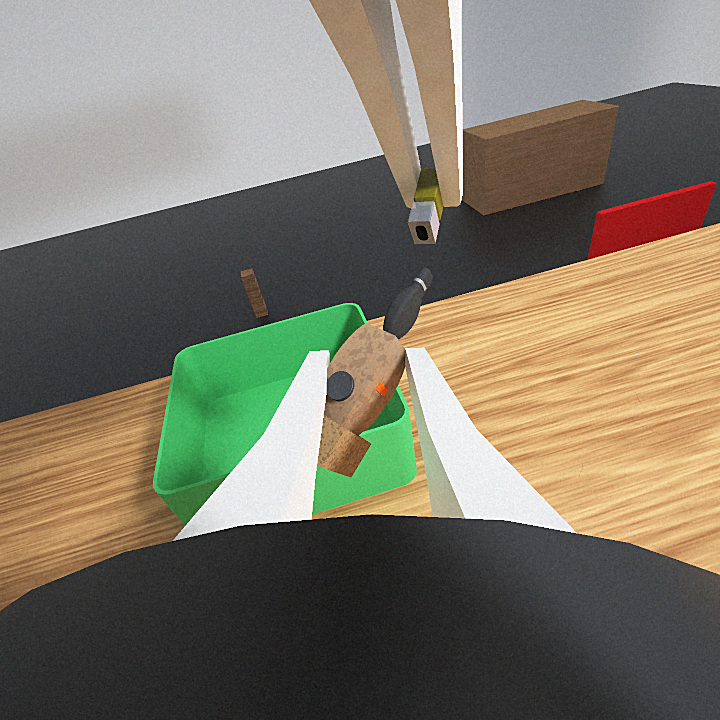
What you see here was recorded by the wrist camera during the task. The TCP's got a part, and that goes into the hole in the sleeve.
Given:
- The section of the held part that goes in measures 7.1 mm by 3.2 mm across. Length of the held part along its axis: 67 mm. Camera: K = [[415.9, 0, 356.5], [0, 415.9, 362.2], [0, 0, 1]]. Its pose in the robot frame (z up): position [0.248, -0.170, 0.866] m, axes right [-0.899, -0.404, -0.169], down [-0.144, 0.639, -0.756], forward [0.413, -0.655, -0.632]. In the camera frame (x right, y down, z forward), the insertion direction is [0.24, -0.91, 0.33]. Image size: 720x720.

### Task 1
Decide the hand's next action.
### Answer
Swing the part's back end 18° right and 10° closer to the camera, pivoting on its tip. Twist it 3° clockwise, as seen from its back end. Move the part 4.7 mm left. Then guide it straight in.
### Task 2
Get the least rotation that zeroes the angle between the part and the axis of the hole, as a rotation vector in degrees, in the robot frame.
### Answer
[3, 9, 18]
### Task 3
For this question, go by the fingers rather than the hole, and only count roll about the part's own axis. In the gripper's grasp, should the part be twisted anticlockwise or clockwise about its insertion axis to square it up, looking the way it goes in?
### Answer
Clockwise
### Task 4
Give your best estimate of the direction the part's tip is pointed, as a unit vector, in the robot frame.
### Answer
[-0.30, -0.83, 0.47]
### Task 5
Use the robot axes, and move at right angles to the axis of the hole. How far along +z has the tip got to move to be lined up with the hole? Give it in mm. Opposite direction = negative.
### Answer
+1.4
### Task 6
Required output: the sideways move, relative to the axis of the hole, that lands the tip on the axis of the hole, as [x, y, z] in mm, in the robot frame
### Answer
[4.5, 0.9, 1.4]
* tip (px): (428, 272)
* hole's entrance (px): (421, 233)
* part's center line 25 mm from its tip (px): (387, 338)
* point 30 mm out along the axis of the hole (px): (403, 312)
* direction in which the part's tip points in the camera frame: [0.52, -0.84, 0.13]
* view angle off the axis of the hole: 52°
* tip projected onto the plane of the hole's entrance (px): (436, 236)
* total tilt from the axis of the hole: 20°
